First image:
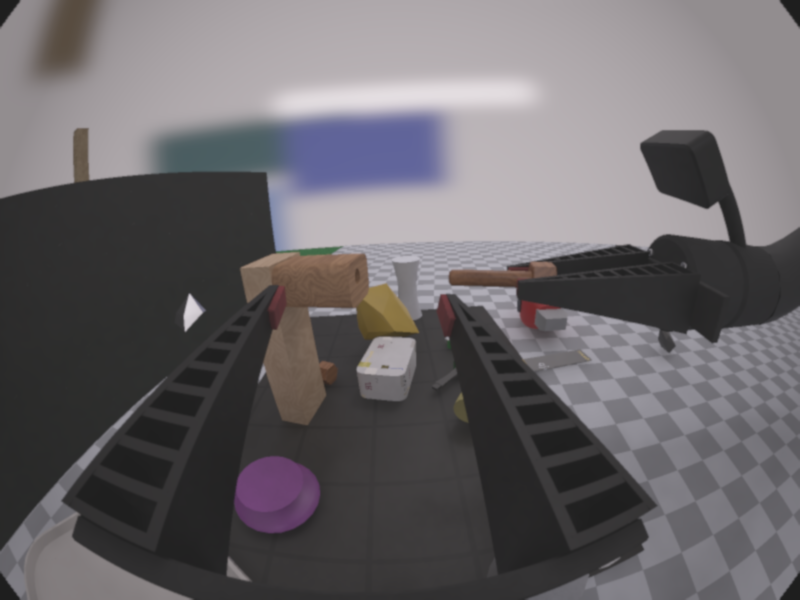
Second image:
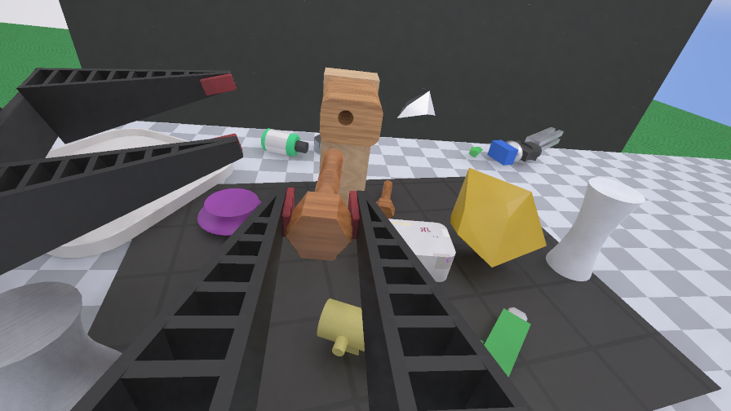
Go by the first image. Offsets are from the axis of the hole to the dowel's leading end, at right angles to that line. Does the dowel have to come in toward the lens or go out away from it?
out
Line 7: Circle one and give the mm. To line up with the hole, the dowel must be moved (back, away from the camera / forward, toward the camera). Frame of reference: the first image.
Back, away from the camera, 5.0 mm
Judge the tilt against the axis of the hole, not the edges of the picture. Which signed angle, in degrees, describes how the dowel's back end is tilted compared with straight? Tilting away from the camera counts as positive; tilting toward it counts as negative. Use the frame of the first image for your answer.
-3.0°
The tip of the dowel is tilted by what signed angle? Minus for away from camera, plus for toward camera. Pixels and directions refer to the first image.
-3.0°
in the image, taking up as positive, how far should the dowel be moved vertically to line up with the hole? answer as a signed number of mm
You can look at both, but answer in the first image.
+0.9 mm
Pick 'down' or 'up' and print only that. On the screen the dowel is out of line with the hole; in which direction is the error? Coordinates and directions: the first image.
down
